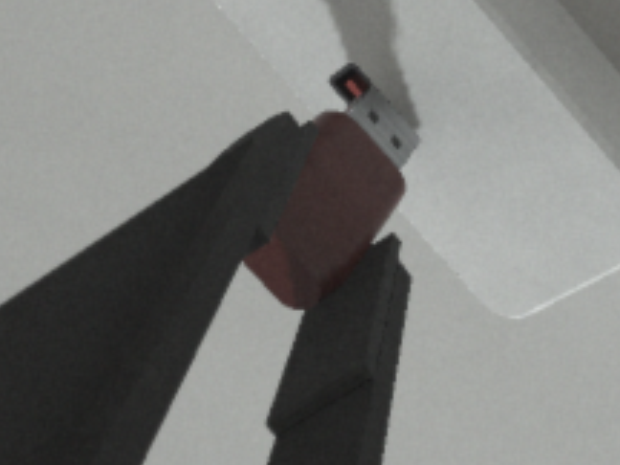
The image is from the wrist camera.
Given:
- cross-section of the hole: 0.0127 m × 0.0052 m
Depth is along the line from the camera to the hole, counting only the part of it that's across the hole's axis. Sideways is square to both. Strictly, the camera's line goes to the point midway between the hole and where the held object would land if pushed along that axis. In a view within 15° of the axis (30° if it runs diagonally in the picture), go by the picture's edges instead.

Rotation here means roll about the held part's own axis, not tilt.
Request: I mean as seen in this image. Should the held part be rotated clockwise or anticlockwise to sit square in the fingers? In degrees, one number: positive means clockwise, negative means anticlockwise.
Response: 7
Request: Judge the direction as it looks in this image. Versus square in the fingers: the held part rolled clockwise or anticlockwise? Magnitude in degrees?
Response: Anticlockwise, 7°
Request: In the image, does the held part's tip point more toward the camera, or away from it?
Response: Away
